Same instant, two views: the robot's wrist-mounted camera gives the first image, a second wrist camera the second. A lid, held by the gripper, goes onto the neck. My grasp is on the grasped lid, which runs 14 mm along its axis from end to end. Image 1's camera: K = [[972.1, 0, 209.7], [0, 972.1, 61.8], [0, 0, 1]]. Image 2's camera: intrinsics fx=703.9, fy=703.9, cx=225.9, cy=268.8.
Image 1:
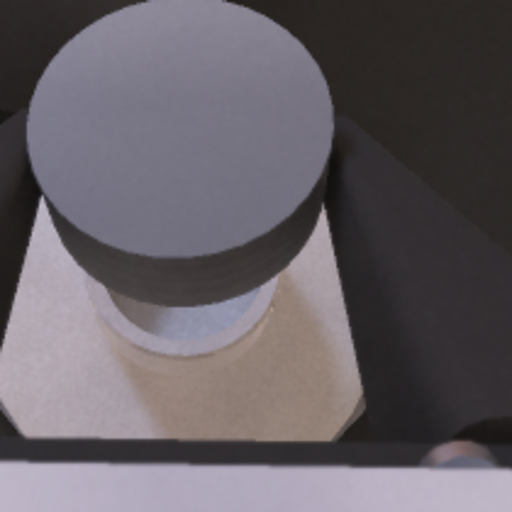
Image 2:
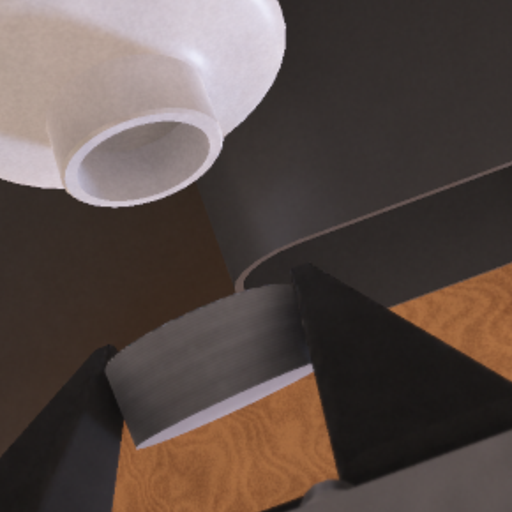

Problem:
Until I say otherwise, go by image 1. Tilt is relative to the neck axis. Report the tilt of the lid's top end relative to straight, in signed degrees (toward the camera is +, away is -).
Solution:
-7°

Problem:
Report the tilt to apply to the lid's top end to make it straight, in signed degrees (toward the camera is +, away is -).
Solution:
+7°

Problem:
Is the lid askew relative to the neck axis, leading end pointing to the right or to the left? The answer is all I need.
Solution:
right

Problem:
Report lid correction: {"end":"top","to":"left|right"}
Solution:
{"end":"top","to":"right"}
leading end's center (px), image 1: (186, 174)
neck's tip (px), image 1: (183, 256)
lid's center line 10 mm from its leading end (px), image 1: (181, 133)
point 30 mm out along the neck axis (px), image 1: (185, 187)
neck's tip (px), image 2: (144, 164)
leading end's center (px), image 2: (200, 329)
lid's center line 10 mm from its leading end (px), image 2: (224, 383)
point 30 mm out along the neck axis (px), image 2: (192, 306)
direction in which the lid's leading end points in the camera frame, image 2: [-0.41, -0.88, 0.24]
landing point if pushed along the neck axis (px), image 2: (144, 164)
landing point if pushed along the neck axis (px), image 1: (183, 256)

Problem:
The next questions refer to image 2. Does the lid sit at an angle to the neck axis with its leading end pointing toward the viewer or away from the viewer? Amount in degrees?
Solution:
toward, 6°

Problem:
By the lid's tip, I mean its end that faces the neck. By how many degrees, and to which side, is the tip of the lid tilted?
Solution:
5° to the left

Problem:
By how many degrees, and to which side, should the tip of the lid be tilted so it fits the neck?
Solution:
5° to the right
